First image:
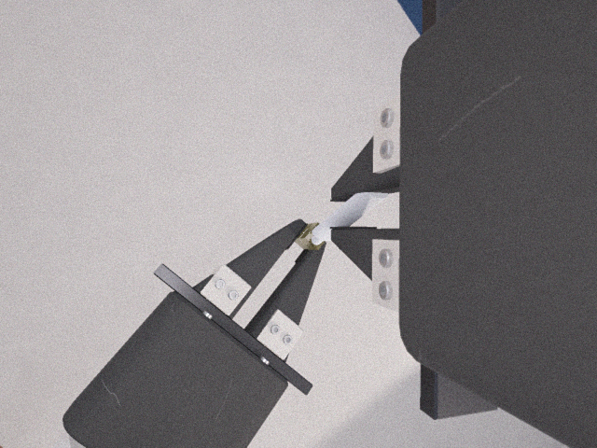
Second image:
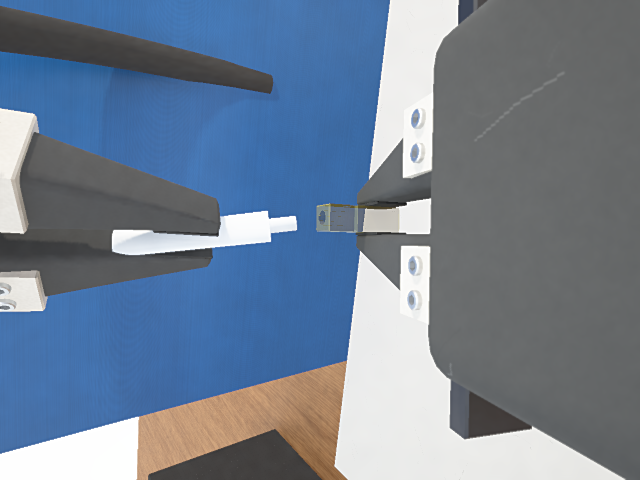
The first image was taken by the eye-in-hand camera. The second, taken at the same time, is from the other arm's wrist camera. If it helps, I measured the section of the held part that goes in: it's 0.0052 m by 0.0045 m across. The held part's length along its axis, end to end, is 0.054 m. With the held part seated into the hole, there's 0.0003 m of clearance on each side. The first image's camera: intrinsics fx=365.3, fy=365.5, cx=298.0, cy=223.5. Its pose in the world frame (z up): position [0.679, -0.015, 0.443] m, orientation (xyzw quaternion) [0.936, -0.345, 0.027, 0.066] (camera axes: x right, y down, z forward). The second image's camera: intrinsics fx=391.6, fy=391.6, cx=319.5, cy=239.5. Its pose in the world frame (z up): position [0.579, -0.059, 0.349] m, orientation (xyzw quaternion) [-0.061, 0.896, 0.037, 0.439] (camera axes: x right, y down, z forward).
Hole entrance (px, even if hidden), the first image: (318, 236)
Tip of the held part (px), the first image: (315, 240)
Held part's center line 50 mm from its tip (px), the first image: (370, 196)
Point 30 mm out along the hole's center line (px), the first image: (341, 235)
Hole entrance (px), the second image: (322, 217)
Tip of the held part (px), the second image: (295, 223)
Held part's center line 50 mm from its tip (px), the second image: (129, 241)
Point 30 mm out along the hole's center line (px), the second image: (234, 213)
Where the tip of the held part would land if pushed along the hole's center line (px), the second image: (328, 224)
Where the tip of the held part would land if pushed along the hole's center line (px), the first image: (308, 240)

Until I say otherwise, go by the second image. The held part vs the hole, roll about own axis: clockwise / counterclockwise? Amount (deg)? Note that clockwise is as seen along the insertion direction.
Counterclockwise, 25°

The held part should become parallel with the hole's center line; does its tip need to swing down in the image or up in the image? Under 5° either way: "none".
Down

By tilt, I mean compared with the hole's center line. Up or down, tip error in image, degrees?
Up 9°

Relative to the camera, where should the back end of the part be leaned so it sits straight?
Toward the camera

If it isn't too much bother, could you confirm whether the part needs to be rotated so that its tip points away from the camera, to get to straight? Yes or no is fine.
Yes

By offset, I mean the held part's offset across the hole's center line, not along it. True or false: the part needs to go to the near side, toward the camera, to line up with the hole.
False

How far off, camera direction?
4.9 mm too close to the camera.

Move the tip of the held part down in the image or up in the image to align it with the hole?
Up

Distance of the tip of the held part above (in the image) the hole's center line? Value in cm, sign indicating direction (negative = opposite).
-0.21

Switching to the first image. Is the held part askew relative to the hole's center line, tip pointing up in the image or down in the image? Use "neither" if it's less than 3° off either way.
Down

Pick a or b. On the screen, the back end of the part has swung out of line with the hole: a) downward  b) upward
b

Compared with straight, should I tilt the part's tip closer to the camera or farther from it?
Farther from the camera.
